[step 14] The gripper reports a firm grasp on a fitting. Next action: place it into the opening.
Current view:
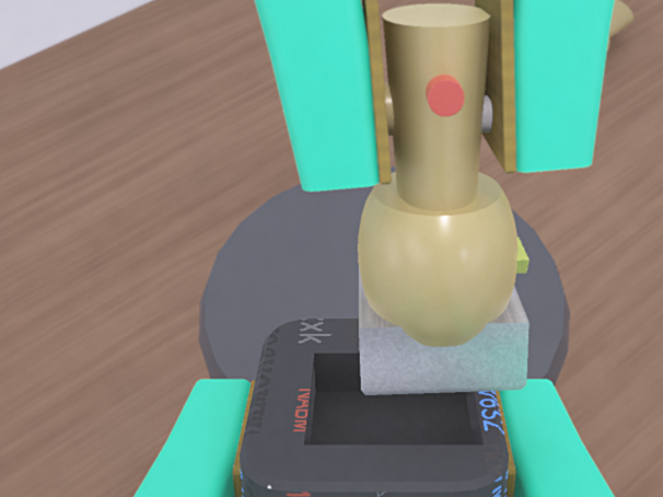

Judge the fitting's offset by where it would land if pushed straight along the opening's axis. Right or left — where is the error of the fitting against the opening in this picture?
Right
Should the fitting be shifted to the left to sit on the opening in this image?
Yes
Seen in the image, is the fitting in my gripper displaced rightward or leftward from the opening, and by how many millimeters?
Rightward, 6.8 mm
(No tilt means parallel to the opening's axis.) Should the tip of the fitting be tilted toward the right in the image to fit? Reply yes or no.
no
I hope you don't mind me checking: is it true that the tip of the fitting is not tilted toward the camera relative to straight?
No
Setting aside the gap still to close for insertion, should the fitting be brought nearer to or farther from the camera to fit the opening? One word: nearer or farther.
farther
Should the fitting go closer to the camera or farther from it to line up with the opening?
Farther
